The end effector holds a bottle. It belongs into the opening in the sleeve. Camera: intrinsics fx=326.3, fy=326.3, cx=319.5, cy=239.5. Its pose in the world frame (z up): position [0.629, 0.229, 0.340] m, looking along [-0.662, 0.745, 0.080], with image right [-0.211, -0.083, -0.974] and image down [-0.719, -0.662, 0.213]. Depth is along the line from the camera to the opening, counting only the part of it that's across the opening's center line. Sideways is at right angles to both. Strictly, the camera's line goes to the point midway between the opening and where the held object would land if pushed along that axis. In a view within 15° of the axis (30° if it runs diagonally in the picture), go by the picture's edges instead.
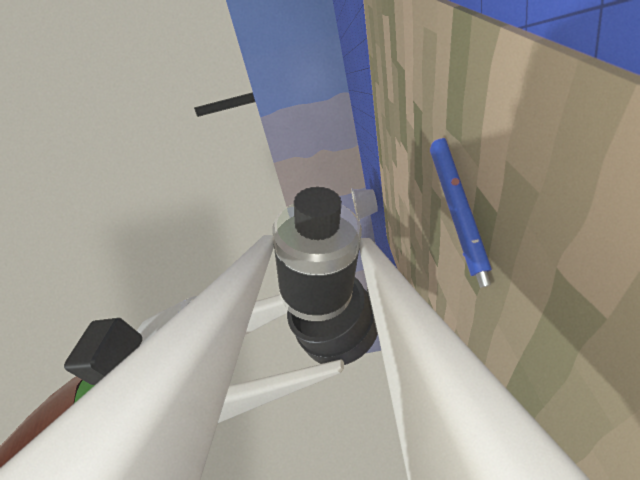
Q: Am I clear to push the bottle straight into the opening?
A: Not yet. Swing the bottle's rear end 19° to the left and 14° away from the viewer, pivoting on its leading end. Then guide it straight in.

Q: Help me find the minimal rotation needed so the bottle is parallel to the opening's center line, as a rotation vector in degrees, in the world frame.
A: [-1, -23, 5]

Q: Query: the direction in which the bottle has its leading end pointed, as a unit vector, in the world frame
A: [-0.97, 0.08, 0.22]
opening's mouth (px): [324, 303]
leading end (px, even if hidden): [315, 291]
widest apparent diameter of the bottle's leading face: 64 px
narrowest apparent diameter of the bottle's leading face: 53 px
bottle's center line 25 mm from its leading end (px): [316, 259]
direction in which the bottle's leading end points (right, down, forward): [-0.02, 0.69, 0.72]
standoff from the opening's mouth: 11.6 mm
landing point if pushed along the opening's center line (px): [324, 303]
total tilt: 23°
